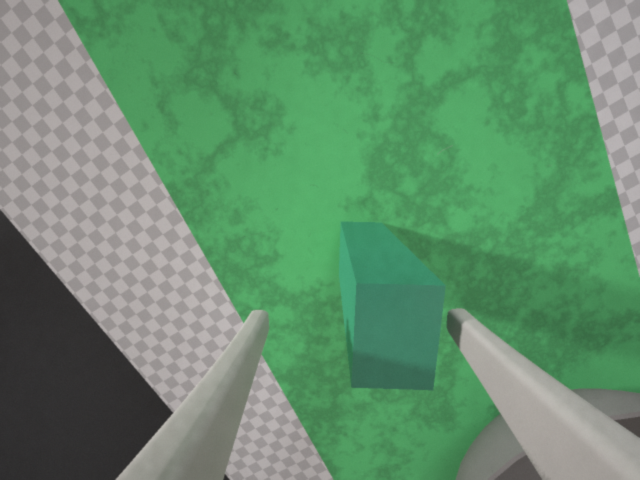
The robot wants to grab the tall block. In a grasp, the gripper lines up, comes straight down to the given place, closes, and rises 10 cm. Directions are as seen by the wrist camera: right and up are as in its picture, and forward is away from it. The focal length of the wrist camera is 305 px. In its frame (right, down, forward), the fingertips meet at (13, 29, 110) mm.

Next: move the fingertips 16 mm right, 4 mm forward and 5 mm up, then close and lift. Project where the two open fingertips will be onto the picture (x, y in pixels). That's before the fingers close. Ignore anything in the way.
(312, 304) and (484, 302)

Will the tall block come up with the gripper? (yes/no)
yes

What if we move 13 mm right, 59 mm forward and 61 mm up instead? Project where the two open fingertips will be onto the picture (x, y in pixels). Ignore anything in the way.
(309, 182) and (425, 180)

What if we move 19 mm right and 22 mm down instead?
(322, 380) and (501, 380)

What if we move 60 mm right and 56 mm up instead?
(434, 167) and (615, 163)

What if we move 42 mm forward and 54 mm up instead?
(282, 190) and (411, 187)

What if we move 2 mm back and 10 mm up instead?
(268, 293) and (449, 291)

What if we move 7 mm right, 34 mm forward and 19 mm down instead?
(295, 340) and (431, 340)

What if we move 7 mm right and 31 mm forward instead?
(295, 303) and (433, 302)
